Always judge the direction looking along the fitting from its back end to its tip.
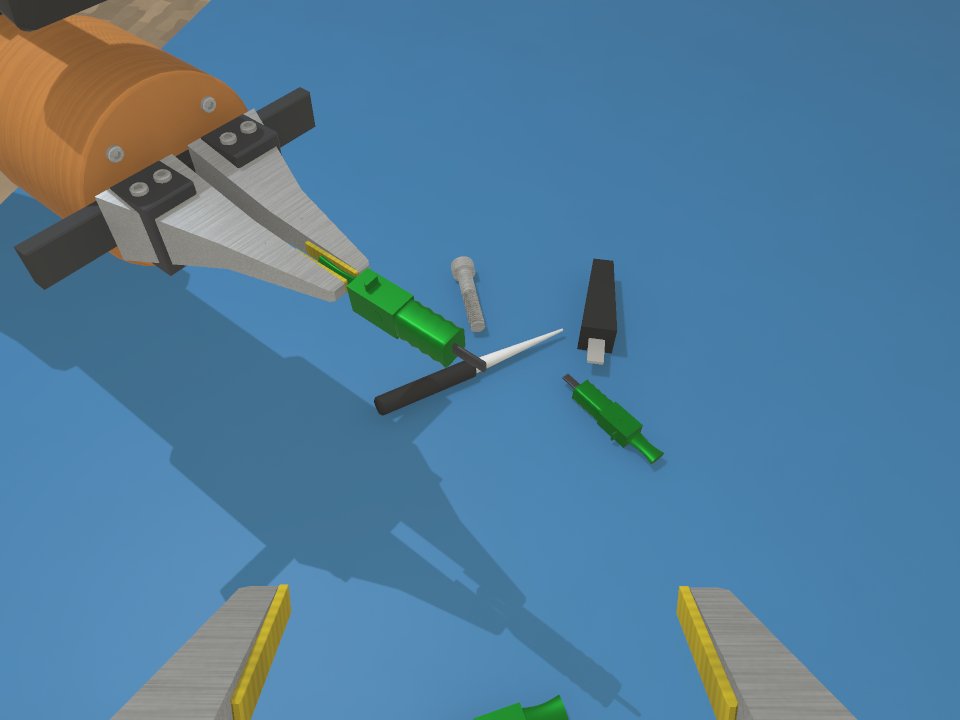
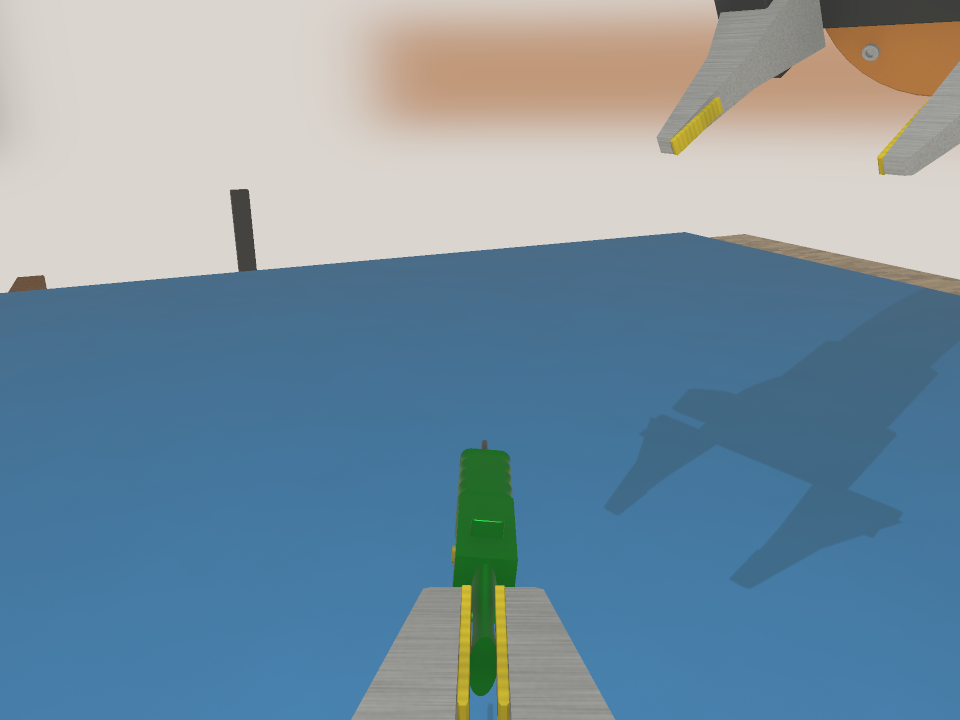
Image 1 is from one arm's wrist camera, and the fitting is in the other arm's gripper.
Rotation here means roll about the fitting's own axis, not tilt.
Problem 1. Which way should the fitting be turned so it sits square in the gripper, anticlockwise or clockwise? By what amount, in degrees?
Anticlockwise, 5°
